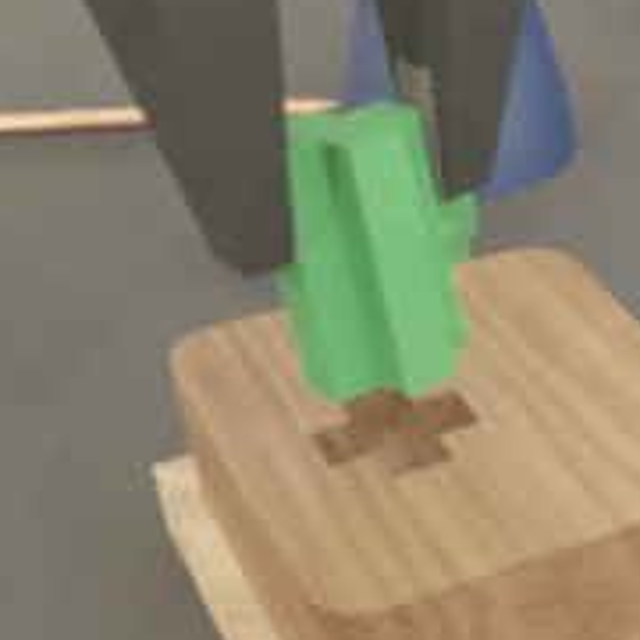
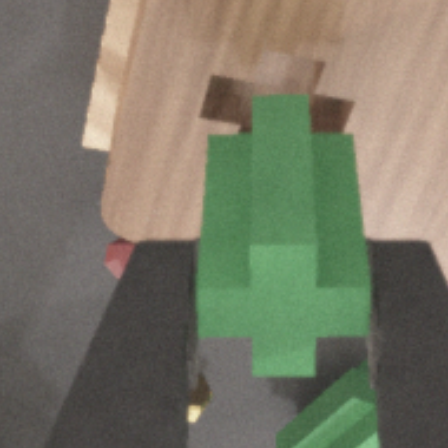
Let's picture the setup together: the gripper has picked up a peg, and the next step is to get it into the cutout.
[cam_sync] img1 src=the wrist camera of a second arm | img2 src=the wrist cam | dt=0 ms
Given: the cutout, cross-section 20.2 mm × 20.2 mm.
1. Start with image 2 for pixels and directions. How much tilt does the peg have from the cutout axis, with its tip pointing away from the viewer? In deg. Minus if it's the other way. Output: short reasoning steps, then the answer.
If it were straight, the peg would be seen about 46° from end-on
It's seen about 35° from end-on
Its rear end leans 46 - 35 = 11° toward the viewer, so its tip points away from the viewer
Answer: 11

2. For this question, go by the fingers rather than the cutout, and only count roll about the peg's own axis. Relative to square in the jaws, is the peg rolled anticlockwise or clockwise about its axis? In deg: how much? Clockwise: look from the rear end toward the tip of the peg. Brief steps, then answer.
Across its tip, its midline runs from [208, 156] to [352, 155]
Square in the fingers, that would run from [208, 156] to [352, 155]
So it's rolled about 0°
Answer: 0°

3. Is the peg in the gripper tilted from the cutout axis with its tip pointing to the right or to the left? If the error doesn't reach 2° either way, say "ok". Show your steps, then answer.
Tip at [280, 155]
30 mm back along its center line: [283, 311]
If it were straight, that would be at [280, 347]
The difference has a component of 3.1 px to the right
At about 8.96 px/mm, that's 3.1 / 8.96 = 0.3 mm
Its rear end leans asin(0.3 / 30) = 1° that way, so its tip points to the left
Answer: ok

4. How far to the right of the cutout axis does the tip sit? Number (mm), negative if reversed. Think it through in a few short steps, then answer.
Tip at [280, 155], cutout at [276, 109]
Gap along the axis ≈ 8.7 mm
Pushed straight in, it lands at [280, 110]
Its miss has a component of 4.1 px to the right
Scale that way ≈ 7.29 px/mm
Offset = 4.1 / 7.29 = 0.6 mm
Answer: 0.6

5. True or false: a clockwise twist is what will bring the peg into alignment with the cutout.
True
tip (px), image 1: [390, 368]
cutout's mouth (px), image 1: [394, 427]
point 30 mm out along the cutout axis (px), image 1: [362, 213]
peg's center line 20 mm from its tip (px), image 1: [351, 213]
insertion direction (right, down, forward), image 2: [0.00, -0.67, 0.75]
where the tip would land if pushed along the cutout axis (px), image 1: [398, 426]
